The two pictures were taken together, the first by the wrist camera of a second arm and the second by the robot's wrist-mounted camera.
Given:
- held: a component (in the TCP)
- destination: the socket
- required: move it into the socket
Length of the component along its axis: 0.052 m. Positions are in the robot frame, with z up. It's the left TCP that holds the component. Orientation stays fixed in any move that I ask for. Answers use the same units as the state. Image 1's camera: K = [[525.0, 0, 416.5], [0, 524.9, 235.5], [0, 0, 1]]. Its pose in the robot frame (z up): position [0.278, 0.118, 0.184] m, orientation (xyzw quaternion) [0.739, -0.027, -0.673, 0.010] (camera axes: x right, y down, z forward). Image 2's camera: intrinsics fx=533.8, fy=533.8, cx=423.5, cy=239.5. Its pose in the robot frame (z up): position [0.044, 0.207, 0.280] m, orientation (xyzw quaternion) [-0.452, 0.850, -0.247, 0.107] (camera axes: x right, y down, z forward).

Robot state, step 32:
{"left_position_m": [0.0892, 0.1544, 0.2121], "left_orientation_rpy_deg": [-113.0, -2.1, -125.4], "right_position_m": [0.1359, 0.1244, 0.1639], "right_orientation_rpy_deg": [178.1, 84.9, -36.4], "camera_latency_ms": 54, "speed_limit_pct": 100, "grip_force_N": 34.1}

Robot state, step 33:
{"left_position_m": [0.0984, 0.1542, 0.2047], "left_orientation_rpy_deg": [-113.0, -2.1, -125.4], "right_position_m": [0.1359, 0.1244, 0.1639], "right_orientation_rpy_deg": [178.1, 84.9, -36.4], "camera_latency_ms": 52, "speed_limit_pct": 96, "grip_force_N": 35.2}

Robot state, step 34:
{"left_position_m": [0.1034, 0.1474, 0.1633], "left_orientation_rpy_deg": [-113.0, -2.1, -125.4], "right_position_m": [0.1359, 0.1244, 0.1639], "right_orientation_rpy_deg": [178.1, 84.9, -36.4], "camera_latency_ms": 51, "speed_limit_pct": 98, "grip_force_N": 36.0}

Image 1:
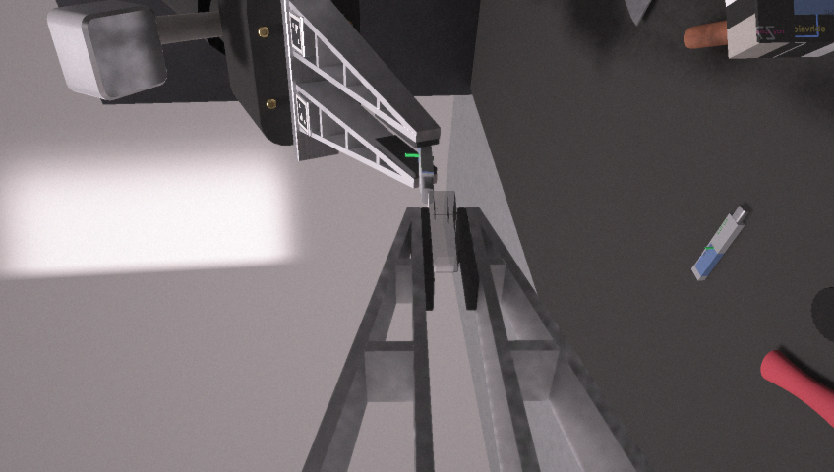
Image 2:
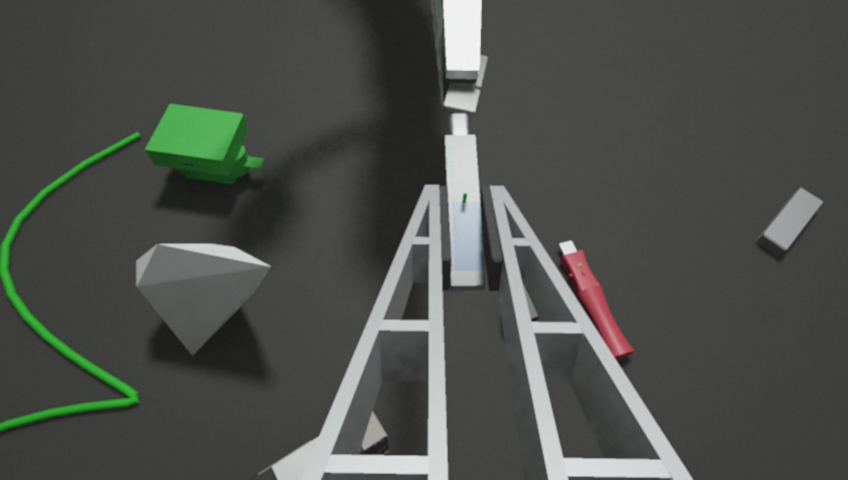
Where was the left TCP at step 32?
[0.0892, 0.1544, 0.2121]
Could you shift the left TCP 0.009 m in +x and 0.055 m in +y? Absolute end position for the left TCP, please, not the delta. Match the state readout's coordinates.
[0.1124, 0.2024, 0.1633]
